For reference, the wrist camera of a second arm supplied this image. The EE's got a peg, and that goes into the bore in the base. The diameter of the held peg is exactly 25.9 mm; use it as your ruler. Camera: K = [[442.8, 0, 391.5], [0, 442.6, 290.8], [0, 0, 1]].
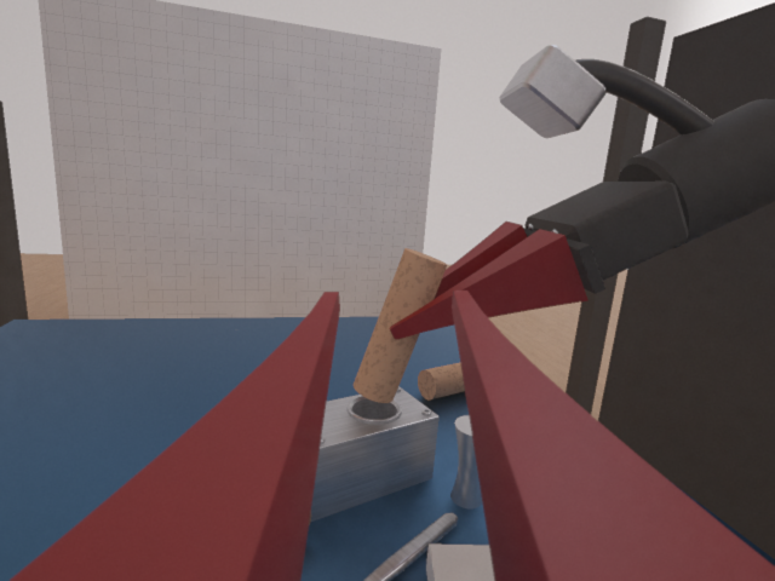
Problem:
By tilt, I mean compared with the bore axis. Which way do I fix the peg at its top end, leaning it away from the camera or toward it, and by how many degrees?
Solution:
Toward the camera, 2°
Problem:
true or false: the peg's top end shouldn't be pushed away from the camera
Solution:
true
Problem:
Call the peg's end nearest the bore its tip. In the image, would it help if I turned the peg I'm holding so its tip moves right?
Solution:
Yes
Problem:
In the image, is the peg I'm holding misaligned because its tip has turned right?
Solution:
No
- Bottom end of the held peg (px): (373, 391)
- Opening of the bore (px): (374, 406)
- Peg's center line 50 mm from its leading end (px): (402, 316)
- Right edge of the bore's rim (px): (397, 408)
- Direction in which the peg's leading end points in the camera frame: [-0.35, 0.92, 0.18]
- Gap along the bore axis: 10.8 mm
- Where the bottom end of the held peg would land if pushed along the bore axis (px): (372, 407)
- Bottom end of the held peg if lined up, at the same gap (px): (376, 390)
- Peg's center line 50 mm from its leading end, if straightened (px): (378, 311)
